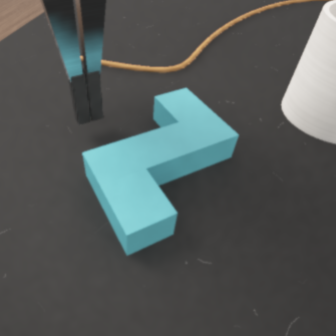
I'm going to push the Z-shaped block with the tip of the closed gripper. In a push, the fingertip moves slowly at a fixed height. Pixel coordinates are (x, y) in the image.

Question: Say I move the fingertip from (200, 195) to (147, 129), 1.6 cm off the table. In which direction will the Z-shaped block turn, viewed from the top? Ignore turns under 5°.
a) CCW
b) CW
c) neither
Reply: c
